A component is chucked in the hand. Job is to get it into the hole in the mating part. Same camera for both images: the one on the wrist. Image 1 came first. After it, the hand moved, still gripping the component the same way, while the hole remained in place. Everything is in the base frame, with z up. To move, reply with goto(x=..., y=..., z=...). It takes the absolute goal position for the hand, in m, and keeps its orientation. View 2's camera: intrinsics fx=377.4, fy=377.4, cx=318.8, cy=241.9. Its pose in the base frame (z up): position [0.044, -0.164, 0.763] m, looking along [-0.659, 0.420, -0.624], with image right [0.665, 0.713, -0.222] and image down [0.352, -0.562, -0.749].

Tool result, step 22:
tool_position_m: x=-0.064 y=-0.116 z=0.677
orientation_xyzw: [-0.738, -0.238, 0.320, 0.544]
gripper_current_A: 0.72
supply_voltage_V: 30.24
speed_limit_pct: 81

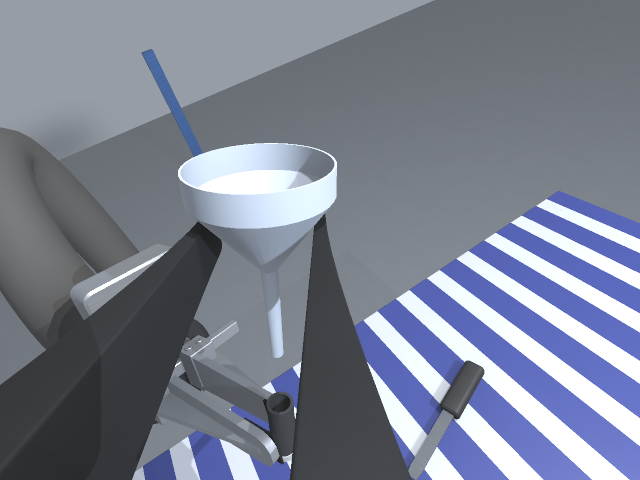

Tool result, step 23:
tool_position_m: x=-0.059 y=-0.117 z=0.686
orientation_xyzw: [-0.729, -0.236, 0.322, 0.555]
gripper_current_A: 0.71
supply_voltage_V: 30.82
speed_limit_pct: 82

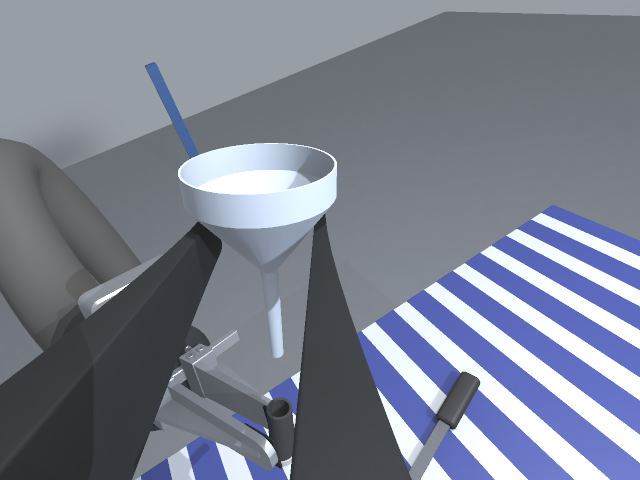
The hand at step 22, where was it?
x=-0.064 y=-0.116 z=0.677
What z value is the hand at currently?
0.686 m
